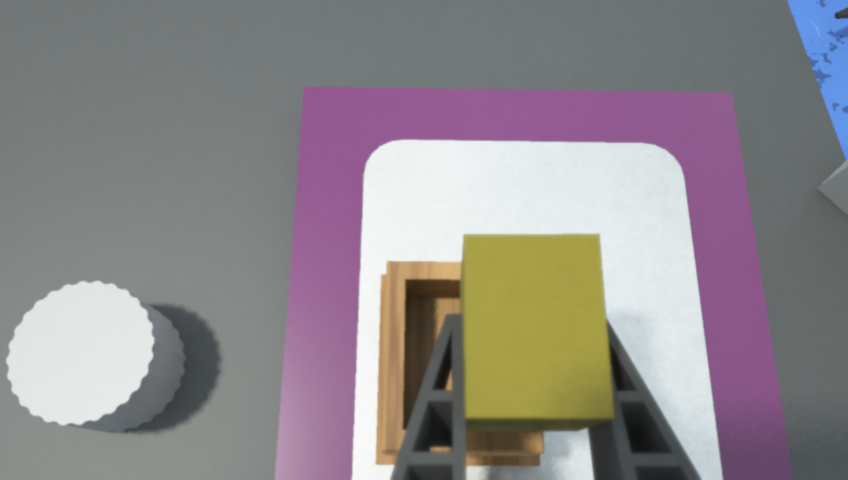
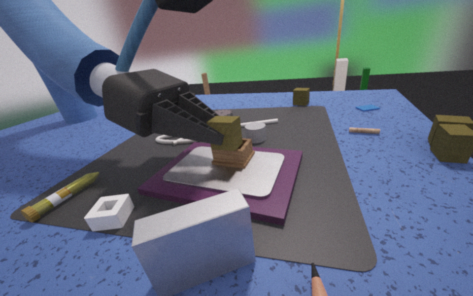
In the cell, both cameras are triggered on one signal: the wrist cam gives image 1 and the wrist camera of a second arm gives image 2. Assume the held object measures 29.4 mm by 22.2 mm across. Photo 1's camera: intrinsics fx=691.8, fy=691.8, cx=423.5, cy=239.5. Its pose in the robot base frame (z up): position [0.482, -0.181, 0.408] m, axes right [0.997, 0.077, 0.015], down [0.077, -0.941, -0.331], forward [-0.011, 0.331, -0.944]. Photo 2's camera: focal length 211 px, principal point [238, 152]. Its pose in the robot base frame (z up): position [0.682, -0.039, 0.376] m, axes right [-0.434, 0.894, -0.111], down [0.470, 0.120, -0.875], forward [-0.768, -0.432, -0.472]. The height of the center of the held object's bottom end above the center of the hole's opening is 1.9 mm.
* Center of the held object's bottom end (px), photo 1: [516, 355]
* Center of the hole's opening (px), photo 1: [462, 352]
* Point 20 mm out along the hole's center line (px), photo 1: [469, 332]
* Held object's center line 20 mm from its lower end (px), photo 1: [527, 336]
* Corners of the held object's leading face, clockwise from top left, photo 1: [460, 284], [568, 284], [577, 431], [461, 430]
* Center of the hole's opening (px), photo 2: [231, 143]
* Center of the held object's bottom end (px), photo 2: [227, 146]
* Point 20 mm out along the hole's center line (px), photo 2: [229, 127]
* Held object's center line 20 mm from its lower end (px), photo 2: [224, 129]
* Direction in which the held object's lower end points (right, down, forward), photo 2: [0.10, 0.90, 0.43]
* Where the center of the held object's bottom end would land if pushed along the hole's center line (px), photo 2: [227, 147]
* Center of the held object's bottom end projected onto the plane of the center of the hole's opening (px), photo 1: [515, 356]
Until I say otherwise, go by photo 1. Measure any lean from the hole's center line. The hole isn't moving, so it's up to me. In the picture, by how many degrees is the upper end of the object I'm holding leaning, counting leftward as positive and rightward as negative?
3°
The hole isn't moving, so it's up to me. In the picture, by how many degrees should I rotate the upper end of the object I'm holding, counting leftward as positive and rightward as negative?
-3°
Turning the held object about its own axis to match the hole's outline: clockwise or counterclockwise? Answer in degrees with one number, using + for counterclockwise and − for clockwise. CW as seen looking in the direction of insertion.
0
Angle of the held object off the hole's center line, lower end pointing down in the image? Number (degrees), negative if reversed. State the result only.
-1
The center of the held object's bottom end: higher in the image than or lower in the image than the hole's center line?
Lower
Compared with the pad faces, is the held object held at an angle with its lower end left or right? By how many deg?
0°
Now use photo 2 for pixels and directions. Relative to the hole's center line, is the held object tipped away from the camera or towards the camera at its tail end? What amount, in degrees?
3° away
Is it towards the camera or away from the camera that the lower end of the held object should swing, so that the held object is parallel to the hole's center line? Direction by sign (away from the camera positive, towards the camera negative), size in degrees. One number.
3
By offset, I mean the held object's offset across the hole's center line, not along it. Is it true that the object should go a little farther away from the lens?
Yes
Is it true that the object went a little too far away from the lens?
No
